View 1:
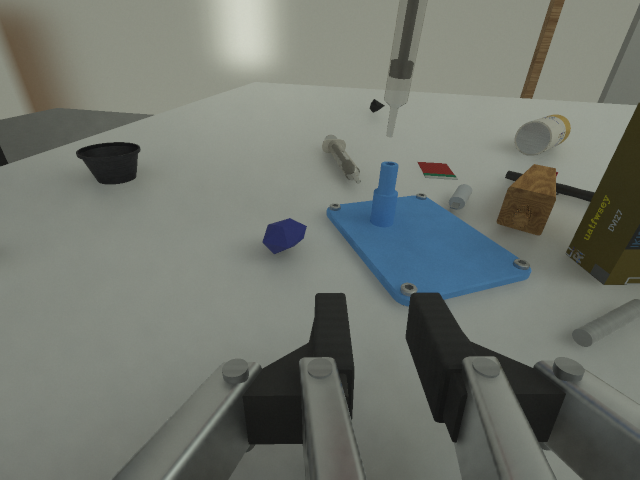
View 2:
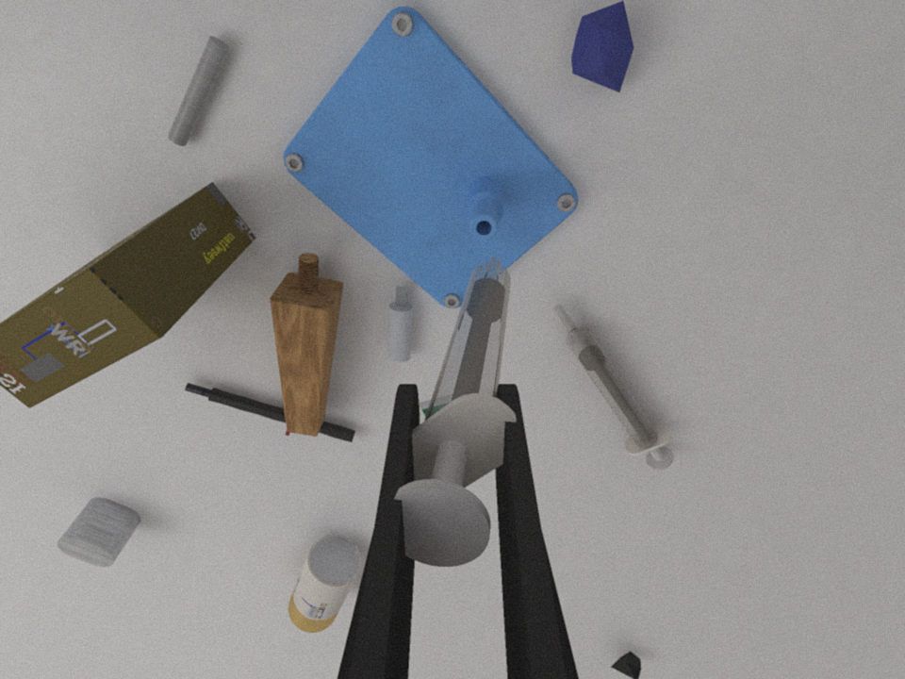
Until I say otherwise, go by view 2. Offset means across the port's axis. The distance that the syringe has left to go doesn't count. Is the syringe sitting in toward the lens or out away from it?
out

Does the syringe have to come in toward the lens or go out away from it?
in

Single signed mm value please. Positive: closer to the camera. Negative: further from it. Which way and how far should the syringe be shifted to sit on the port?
5.8

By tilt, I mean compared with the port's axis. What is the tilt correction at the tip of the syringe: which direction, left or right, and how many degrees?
Left, 4°

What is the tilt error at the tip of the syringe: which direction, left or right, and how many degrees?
Right, 4°

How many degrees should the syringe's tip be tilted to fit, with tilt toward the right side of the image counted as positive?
-4°

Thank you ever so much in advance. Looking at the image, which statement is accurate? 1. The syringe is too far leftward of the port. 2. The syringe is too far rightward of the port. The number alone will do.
2

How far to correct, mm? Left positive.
3.7 mm

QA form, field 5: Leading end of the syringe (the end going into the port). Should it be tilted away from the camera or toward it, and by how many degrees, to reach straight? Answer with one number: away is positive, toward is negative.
-8°

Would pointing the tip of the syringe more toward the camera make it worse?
No

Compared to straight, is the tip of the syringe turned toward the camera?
No
